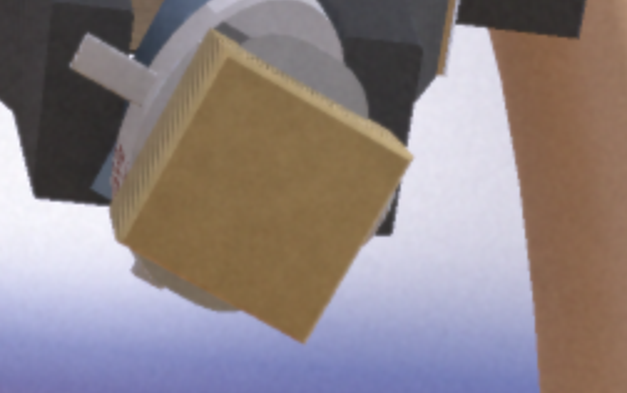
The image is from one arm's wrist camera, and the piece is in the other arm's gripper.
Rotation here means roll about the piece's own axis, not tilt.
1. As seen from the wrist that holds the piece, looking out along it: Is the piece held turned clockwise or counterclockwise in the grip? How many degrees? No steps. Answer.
23° counterclockwise
